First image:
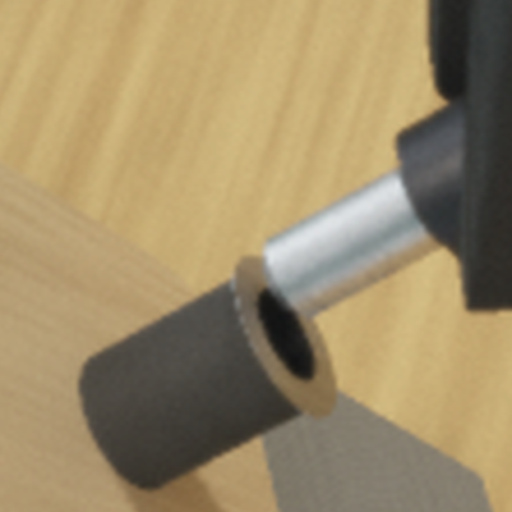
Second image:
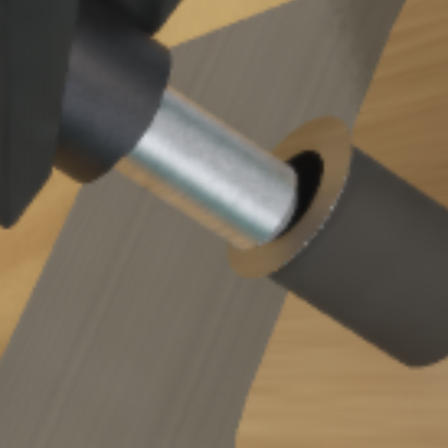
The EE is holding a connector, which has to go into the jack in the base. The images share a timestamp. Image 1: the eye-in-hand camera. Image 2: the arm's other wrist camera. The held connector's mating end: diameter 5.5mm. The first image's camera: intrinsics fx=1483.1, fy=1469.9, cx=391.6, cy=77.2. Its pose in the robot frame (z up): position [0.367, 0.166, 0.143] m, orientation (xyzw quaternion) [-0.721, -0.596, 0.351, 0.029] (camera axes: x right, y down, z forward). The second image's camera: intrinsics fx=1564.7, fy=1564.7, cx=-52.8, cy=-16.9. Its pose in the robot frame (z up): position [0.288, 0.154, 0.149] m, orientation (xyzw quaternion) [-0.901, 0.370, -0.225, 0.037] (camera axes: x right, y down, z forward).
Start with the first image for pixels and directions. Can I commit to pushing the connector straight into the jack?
Not yet. Shift the connector 0.3 cm toward the bottom of the picture. Then slide it straight in.
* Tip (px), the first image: (280, 283)
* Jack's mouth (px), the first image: (286, 335)
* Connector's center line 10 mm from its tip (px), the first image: (421, 206)
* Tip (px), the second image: (274, 214)
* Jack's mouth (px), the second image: (287, 196)
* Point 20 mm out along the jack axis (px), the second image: (11, 14)
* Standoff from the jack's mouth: 0.1 cm
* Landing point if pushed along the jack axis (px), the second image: (293, 226)
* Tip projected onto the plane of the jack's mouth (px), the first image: (261, 293)
